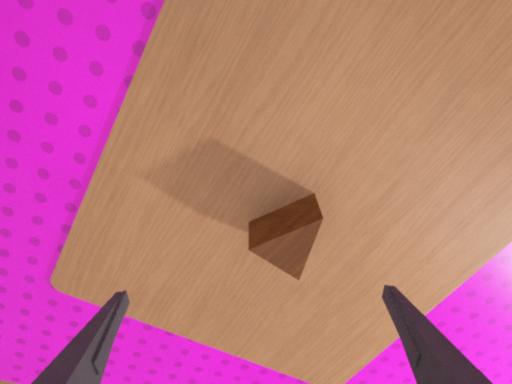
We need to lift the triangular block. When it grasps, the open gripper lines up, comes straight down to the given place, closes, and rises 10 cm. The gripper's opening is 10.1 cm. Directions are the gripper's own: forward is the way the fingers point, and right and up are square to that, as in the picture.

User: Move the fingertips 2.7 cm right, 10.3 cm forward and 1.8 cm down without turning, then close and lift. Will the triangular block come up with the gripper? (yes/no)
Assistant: yes

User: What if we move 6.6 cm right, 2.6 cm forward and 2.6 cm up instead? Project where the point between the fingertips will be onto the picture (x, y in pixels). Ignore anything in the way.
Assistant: (408, 201)

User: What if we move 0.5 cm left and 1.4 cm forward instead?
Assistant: (243, 269)

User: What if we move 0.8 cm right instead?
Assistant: (276, 293)

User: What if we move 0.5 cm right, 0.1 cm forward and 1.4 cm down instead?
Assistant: (268, 316)

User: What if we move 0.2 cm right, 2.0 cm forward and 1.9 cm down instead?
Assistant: (259, 291)

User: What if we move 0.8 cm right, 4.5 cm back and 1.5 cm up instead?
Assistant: (290, 379)

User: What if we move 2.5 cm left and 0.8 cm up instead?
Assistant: (190, 280)

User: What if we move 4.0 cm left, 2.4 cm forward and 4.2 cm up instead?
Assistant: (153, 174)
